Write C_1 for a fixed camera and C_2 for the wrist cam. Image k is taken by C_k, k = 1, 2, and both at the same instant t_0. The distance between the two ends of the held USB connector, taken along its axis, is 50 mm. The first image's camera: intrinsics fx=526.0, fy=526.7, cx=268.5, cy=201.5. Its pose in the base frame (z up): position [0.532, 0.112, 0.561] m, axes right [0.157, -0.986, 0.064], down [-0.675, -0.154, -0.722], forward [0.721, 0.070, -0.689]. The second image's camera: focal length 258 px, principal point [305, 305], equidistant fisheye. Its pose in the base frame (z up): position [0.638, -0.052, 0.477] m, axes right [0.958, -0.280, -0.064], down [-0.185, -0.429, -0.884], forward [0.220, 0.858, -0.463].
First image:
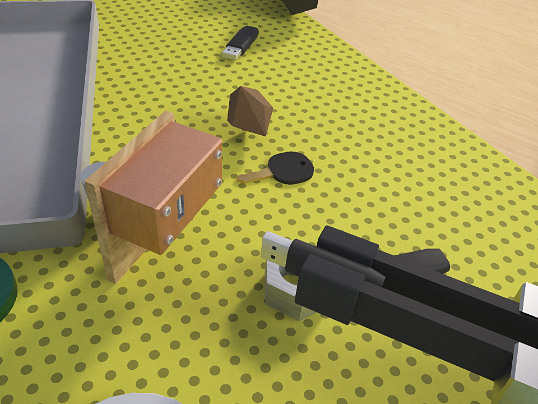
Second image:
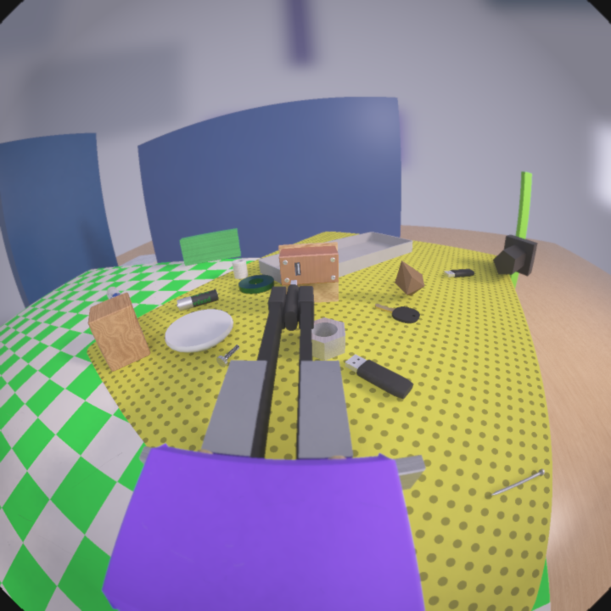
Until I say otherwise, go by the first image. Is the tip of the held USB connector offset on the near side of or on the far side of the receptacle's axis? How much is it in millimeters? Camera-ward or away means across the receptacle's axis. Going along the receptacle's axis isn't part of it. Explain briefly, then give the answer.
The first image: tip at [263, 244], receptacle at [180, 207]
The second image: tip at [294, 287], receptacle at [297, 269]
Let g be the gap along the axis, d the offset away from the first image's camera, and s the offset downward in the first image
s ≈ 1.3 mm
In the first image it looks 36.9 mm out along the axis: 0.91 g + 0.41 d = 36.9
In the second image it looks -1.4 mm across the axis (right is positive): 0.75 d - 0.66 s = -1.4
Solving: g = 40.9 mm, d = -0.7 mm
Answer: 0.7 mm to the near side
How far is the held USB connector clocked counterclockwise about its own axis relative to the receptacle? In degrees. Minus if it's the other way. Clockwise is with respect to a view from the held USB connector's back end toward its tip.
-3
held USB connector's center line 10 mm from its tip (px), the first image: [285, 252]
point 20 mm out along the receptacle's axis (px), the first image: [221, 223]
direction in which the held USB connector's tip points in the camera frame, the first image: [-0.90, -0.34, 0.27]
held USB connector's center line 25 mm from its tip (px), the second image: [292, 302]
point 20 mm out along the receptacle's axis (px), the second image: [296, 276]
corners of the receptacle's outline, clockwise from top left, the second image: [294, 262], [300, 262], [301, 275], [295, 275]
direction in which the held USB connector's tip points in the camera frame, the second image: [0.00, -0.47, 0.88]
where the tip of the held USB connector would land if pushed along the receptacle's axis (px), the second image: [296, 269]
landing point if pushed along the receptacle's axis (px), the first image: [179, 210]
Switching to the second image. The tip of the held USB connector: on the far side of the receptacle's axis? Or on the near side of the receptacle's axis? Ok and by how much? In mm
0.6 mm to the far side
